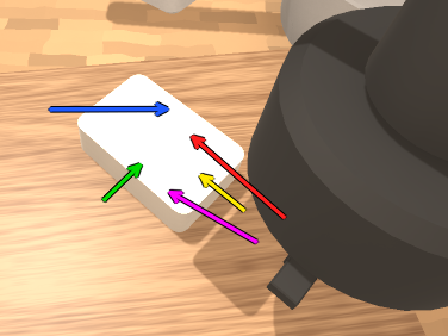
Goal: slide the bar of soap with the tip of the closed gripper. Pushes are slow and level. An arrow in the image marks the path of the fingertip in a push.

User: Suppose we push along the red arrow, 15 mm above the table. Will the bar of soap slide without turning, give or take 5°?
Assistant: No
